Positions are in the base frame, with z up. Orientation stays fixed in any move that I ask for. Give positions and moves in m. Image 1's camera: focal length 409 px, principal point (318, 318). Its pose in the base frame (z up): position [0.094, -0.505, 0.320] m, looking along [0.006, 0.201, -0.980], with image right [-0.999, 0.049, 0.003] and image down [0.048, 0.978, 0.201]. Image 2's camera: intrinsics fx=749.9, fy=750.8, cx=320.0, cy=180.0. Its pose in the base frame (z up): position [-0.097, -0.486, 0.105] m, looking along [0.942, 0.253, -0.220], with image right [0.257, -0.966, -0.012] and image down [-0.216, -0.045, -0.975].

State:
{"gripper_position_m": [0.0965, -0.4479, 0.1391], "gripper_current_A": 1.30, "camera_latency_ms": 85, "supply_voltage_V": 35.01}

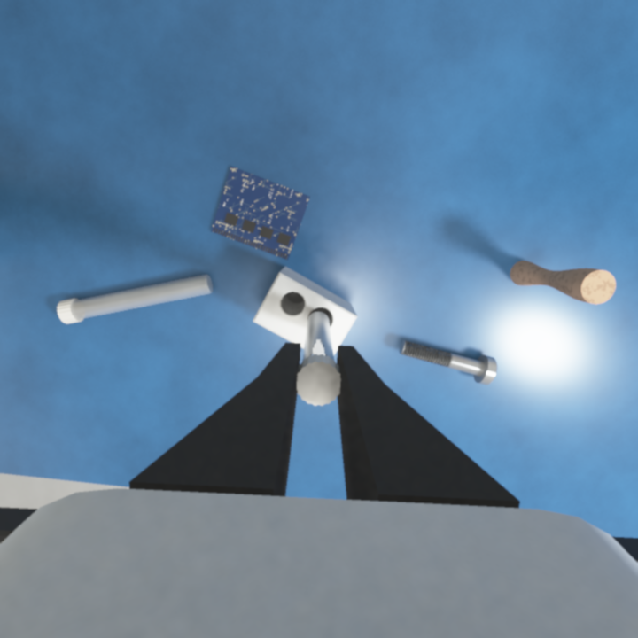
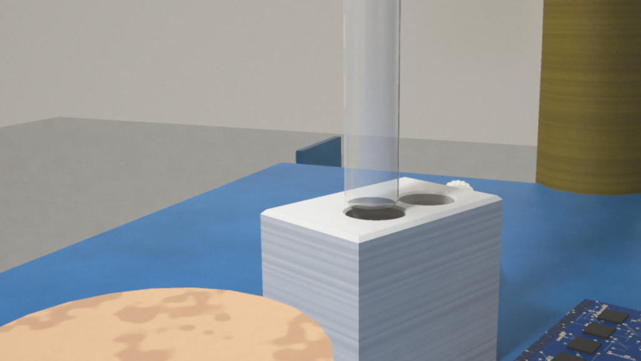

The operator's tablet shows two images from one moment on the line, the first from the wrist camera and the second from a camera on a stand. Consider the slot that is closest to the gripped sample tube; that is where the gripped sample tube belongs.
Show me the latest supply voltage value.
35.01 V

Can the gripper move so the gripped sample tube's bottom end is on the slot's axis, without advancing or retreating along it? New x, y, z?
[0.0948, -0.4493, 0.1391]
